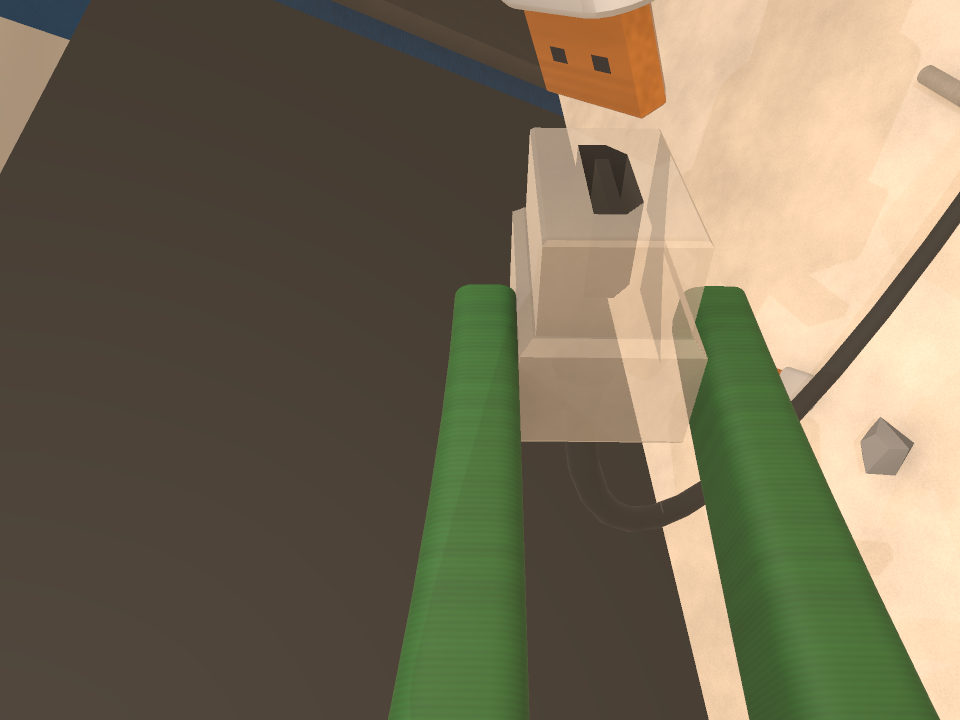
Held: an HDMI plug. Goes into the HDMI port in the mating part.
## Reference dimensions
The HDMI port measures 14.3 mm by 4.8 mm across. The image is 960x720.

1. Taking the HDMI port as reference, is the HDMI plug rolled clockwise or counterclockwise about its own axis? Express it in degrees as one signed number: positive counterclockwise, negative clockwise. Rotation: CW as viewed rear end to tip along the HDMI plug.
31
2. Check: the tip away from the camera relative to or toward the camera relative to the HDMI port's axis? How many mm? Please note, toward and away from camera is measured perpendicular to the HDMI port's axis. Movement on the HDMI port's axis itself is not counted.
2.0 mm away
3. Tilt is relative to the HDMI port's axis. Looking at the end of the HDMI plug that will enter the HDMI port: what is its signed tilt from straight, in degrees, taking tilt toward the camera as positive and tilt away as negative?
-5°
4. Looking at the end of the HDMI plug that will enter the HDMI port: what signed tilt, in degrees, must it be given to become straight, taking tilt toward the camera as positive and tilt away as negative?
5°
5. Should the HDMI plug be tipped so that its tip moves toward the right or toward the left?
Its tip should move toward the left.
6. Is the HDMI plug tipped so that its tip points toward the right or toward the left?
Its tip points toward the right.
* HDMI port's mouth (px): (610, 176)
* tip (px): (609, 93)
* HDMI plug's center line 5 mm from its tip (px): (597, 38)
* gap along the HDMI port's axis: 7.1 mm
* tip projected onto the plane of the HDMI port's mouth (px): (600, 166)
